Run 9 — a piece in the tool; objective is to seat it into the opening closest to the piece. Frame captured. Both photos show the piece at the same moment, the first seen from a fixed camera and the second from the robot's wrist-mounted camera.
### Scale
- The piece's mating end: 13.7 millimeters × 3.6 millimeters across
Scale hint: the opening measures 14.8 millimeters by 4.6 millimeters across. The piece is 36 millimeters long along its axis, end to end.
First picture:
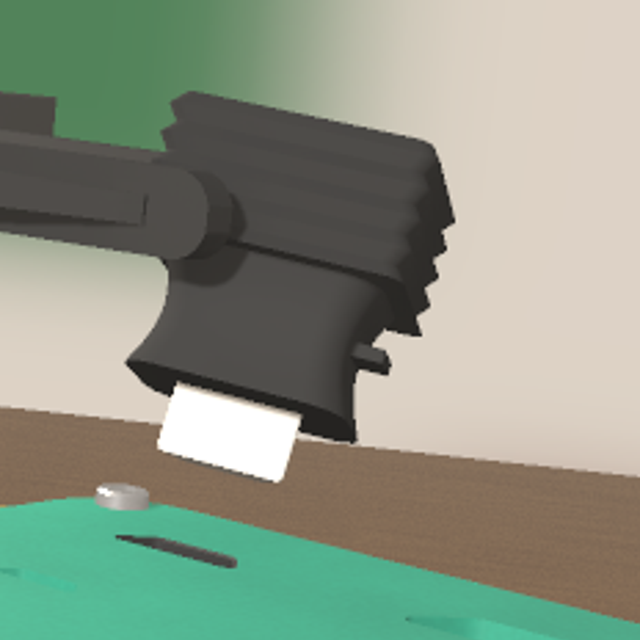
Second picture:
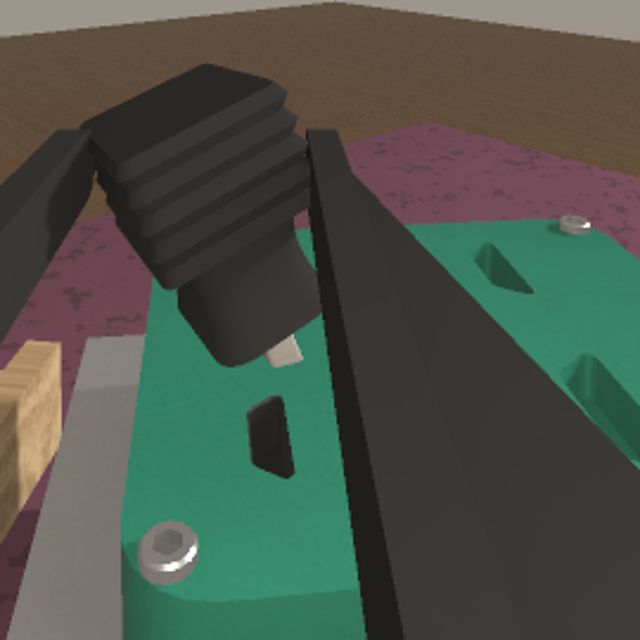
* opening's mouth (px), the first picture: [182, 549]
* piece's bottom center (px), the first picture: [221, 469]
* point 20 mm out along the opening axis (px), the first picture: [202, 361]
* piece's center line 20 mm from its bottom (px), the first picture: [276, 288]
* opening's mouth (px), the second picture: [268, 434]
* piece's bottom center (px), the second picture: [271, 345]
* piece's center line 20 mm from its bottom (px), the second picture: [215, 214]
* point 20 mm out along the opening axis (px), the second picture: [269, 286]
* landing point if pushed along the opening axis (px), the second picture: [270, 412]
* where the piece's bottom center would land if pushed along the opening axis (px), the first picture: [211, 559]
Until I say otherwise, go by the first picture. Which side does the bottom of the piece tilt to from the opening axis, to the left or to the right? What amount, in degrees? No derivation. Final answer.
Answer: 11 deg left
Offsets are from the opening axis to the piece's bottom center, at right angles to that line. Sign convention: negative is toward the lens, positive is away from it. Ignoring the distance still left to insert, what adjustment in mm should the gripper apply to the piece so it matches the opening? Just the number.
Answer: 3
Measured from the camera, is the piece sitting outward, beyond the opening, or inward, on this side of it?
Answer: Inward
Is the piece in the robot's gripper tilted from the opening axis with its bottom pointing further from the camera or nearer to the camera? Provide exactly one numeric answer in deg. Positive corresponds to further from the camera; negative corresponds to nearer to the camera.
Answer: -19
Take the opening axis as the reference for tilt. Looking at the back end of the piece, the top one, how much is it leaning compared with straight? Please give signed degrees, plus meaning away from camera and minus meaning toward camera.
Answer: +19°
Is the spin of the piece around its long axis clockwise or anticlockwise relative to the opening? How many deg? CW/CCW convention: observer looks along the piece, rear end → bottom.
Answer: 19 deg anticlockwise
